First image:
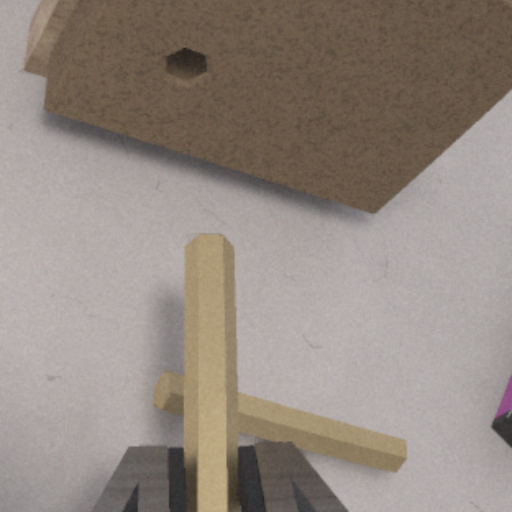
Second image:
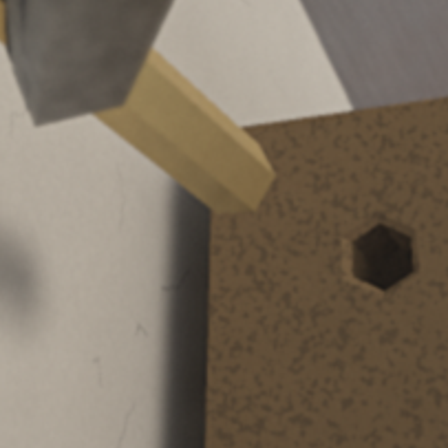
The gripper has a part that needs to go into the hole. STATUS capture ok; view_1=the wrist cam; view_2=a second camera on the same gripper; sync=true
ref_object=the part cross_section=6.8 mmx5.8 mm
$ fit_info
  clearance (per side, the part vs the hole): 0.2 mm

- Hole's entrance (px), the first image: [186, 68]
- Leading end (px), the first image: [209, 243]
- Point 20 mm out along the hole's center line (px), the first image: [189, 167]
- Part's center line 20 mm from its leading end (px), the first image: [210, 378]
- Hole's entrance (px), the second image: [379, 254]
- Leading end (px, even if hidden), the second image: [240, 180]
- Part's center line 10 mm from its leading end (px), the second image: [184, 132]
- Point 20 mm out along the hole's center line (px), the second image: [309, 179]
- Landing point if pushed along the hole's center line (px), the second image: [359, 294]
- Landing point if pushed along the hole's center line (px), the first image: [202, 85]
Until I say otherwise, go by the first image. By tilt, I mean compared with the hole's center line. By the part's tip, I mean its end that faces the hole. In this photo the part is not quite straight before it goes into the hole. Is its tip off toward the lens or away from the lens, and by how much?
Toward the lens, 2°
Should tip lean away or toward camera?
away
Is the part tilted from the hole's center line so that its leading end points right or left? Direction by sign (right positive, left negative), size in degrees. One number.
1
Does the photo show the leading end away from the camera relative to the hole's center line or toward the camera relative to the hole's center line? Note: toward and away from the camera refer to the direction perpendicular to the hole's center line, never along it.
Away
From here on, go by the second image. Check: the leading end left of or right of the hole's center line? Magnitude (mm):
Left, 3 mm
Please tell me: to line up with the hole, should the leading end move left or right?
Right
